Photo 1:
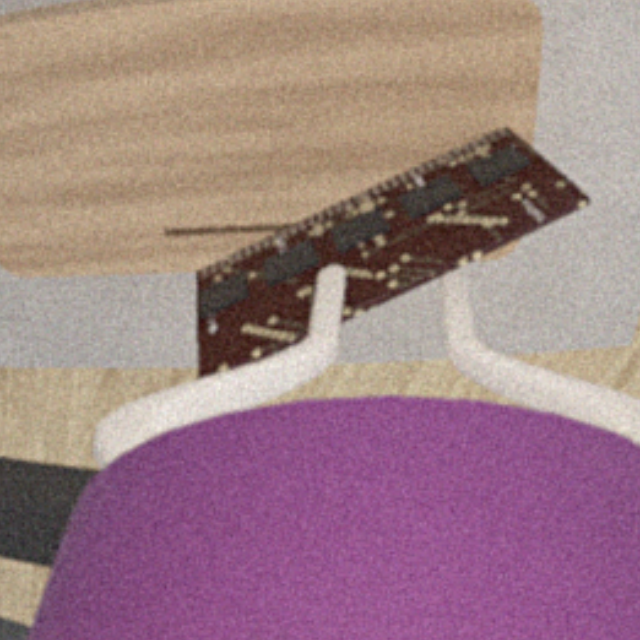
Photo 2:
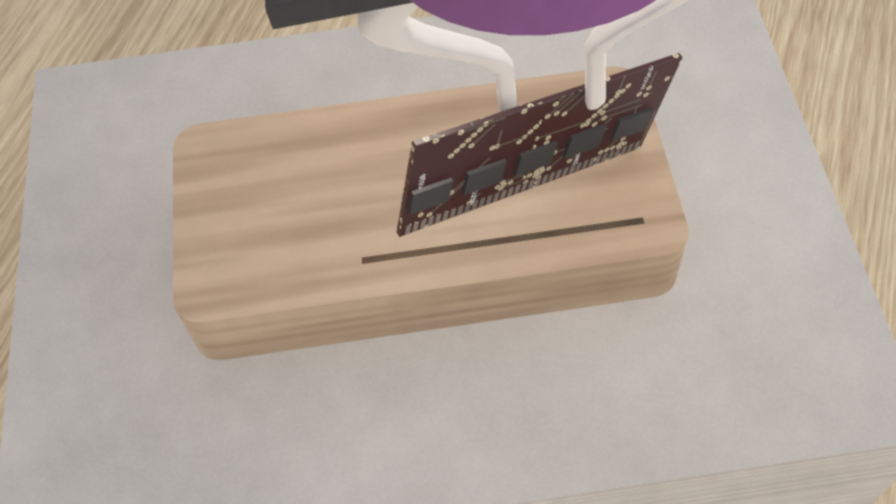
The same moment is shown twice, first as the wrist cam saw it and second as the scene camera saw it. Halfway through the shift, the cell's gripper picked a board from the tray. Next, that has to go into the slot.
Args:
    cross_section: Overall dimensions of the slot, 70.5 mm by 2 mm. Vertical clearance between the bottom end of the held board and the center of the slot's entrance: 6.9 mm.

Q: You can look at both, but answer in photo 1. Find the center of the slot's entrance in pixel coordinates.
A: (320, 226)
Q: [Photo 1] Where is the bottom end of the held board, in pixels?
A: (351, 199)
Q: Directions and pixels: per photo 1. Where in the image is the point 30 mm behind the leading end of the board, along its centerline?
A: (390, 280)
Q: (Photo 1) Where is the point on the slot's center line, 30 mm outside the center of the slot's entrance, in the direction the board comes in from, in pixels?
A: (317, 309)
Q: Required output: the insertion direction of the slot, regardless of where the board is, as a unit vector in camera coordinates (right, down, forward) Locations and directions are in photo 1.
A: [-0.06, -0.53, 0.85]
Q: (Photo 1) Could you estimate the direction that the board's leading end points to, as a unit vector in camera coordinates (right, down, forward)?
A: [-0.25, -0.51, 0.83]
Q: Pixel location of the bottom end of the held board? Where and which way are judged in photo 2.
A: (524, 188)
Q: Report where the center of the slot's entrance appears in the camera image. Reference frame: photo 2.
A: (503, 240)
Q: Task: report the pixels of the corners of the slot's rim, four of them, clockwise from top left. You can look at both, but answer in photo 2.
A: (365, 256), (638, 217), (640, 224), (366, 263)
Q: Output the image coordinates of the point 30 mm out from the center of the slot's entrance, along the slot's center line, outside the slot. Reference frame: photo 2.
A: (503, 168)
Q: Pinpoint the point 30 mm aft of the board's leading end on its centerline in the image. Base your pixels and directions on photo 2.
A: (551, 108)
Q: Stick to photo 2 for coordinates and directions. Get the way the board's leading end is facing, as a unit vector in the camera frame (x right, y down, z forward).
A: [-0.14, 0.55, 0.83]
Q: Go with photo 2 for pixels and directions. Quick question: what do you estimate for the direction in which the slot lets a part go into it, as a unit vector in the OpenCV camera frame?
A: [0.05, 0.52, 0.85]
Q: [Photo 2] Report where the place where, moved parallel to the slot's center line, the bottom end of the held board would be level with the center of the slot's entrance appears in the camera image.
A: (523, 204)
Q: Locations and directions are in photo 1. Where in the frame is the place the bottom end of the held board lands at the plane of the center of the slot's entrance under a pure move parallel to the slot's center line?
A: (350, 184)
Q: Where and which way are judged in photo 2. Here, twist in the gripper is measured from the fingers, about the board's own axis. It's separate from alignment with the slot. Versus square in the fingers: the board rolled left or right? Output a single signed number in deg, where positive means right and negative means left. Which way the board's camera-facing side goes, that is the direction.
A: 20.6
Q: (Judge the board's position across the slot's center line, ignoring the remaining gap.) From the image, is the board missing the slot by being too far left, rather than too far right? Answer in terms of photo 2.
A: No
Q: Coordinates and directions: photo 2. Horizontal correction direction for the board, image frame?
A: left
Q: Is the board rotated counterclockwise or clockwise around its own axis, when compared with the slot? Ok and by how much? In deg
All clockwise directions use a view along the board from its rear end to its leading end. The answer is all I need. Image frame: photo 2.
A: counterclockwise, 20.6 degrees
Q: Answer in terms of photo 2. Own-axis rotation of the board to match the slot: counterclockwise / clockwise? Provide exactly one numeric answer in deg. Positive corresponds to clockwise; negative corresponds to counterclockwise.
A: 20.6
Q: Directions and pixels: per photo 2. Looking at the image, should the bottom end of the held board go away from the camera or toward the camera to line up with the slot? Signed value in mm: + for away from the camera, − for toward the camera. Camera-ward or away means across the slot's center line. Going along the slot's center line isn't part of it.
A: -11
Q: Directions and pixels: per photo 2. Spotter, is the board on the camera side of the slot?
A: No
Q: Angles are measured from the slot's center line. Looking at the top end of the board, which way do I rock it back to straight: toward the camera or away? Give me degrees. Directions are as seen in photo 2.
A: Toward the camera, 2.4°
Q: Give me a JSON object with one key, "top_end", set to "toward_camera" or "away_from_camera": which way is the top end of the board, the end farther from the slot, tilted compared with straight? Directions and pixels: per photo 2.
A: {"top_end": "away_from_camera"}
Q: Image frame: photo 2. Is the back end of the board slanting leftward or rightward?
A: It slants rightward.
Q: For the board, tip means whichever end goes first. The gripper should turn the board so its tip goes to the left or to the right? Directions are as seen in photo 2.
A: So the tip goes to the right.
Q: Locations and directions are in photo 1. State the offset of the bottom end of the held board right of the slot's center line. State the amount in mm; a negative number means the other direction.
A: 6
